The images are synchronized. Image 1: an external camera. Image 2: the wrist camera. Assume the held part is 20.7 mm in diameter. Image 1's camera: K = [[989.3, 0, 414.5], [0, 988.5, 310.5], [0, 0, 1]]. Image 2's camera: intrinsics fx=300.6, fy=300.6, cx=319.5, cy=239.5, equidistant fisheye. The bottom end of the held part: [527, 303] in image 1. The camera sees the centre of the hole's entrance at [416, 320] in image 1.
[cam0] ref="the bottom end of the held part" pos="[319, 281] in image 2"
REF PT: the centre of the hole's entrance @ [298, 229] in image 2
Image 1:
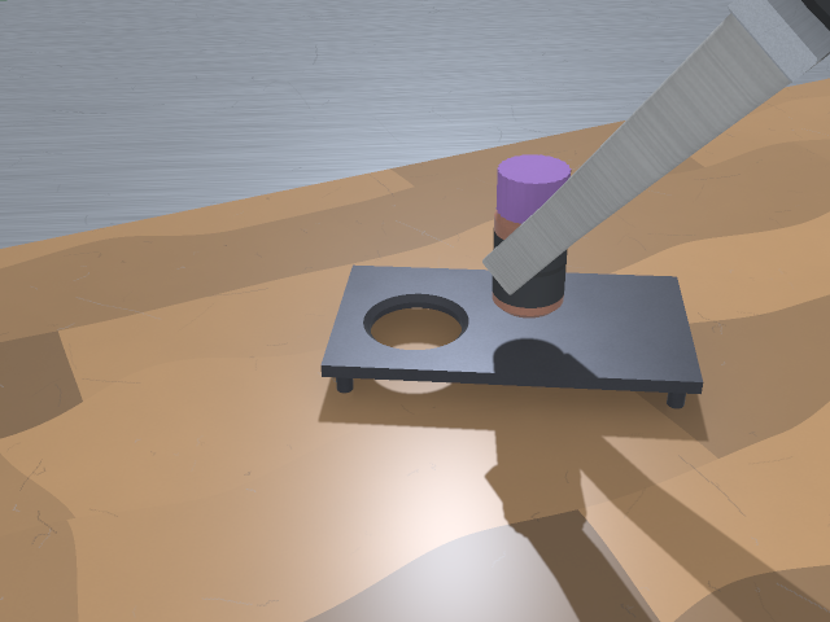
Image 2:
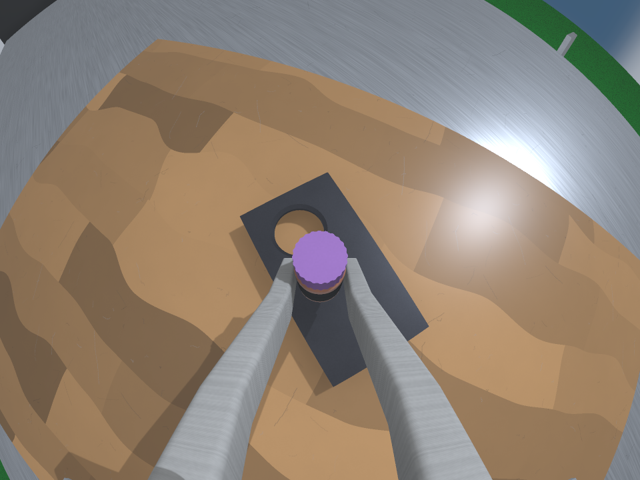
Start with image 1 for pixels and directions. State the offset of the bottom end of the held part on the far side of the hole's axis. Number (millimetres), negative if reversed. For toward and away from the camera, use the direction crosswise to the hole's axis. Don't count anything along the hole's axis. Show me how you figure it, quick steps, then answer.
Image 1: bottom at [527, 303], hole at [416, 320]
Image 2: bottom at [319, 281], hole at [298, 229]
Let g be the gap along the axis, d the offset away from image 1's camera, and s the offset to the right in image 1
s ≈ 33.1 mm
In image 1 it looks 4.5 mm out along the axis: 0.85 g + 0.53 d - 0.03 s = 4.5
In image 2 it looks 5.7 mm across the axis (right is positive): 0.93 d + 0.37 s = 5.7
Solving: g = 10.9 mm, d = -7.0 mm
Final answer: -7.0

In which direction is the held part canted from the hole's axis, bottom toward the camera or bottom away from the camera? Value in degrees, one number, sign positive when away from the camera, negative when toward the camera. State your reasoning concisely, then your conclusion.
Bottom at [527, 303]
30 mm back along its center line: [532, 209]
If it were straight, that would be at [532, 209]
The difference has a component of 0.0 px toward the camera
At about 1.6 px/mm, that's 0.0 / 1.6 = 0.0 mm
Its top leans asin(0.0 / 30) = 0° that way
Final answer: 0
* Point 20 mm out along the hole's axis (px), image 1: [414, 263]
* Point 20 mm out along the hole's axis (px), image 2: [296, 214]
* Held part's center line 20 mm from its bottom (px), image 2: [319, 271]
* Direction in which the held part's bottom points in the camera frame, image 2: [0.00, 0.34, 0.94]
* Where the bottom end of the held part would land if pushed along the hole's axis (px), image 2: [319, 286]
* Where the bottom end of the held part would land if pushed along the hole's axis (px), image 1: [525, 334]
